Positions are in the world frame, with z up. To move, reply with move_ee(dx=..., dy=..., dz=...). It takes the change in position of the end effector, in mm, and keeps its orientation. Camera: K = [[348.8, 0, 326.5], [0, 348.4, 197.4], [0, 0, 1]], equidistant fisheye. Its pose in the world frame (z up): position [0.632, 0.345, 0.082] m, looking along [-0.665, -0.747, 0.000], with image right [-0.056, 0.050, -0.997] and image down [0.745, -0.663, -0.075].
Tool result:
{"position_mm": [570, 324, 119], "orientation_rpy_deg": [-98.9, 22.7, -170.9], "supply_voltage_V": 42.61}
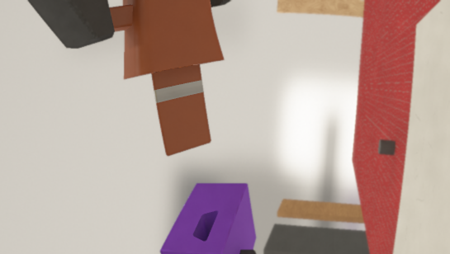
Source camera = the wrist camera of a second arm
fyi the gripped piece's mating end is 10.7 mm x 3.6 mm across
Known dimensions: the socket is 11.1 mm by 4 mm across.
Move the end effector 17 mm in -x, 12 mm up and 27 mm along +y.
move_ee(dx=-17, dy=27, dz=12)

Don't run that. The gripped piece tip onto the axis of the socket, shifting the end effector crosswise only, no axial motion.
move_ee(dx=2, dy=0, dz=-1)
